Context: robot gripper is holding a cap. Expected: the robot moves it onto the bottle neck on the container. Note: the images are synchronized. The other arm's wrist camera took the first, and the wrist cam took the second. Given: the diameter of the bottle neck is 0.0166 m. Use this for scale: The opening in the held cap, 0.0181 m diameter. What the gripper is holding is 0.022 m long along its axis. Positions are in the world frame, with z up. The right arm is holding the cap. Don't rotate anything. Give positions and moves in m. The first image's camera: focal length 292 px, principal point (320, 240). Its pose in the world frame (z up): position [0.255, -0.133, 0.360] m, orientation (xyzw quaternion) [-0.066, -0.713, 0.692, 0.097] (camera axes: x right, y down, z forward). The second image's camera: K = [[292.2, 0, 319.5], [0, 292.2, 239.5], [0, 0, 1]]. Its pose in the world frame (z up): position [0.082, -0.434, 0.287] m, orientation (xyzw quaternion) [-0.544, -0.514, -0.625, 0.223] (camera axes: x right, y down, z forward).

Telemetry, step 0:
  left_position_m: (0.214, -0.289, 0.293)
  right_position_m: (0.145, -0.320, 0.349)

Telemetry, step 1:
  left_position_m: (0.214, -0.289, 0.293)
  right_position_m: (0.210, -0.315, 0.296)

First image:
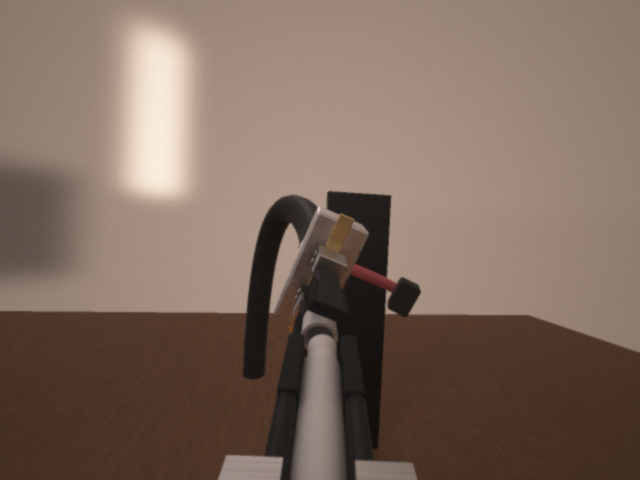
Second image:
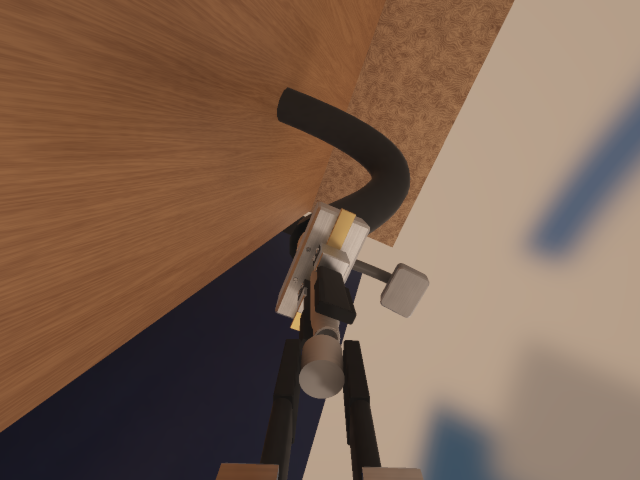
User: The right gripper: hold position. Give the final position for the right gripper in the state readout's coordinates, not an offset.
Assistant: (0.210, -0.315, 0.296)

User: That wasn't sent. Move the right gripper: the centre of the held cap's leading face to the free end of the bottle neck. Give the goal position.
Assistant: (0.211, -0.303, 0.296)
